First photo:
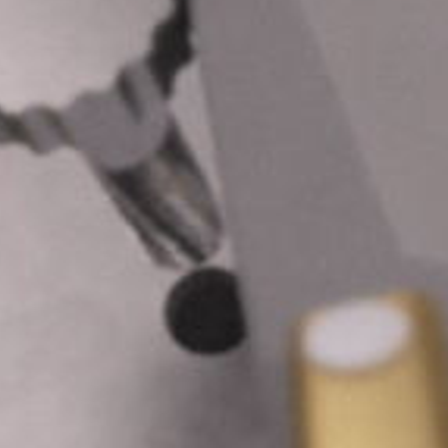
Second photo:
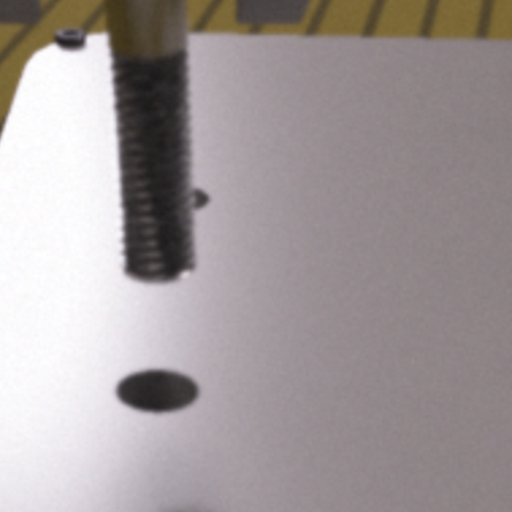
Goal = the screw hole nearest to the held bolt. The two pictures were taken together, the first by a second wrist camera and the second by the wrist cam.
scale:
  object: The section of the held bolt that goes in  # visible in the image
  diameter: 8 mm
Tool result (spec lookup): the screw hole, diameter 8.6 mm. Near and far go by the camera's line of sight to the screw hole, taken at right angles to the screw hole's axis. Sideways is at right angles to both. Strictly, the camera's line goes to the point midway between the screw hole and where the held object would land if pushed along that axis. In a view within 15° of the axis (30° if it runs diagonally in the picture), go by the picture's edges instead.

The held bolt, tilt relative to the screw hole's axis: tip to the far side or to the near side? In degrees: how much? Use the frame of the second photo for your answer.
0°
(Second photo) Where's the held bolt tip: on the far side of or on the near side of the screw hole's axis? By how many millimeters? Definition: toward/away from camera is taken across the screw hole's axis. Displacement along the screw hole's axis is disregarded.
3.3 mm to the far side
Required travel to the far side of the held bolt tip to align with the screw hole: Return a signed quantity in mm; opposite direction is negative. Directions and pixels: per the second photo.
-3.3
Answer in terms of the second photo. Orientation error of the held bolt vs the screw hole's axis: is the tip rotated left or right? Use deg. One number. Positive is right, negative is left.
+3
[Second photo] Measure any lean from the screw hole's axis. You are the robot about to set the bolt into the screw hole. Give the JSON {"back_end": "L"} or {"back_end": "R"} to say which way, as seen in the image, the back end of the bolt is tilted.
{"back_end": "L"}
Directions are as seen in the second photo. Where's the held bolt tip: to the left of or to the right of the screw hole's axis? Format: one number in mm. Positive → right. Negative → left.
0.0
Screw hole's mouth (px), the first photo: (209, 310)
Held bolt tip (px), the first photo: (182, 230)
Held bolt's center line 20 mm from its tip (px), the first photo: (131, 142)
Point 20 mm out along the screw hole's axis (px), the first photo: (175, 233)
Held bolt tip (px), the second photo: (158, 267)
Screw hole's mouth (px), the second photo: (157, 390)
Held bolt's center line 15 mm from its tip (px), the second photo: (151, 130)
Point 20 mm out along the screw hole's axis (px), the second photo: (158, 213)
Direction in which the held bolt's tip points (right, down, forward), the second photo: [0.05, 0.91, 0.40]
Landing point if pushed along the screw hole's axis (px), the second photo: (157, 374)
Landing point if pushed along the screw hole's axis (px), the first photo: (202, 278)
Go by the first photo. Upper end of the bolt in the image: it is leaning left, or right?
left
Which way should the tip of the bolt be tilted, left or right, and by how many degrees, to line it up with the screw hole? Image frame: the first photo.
Left, 3 degrees
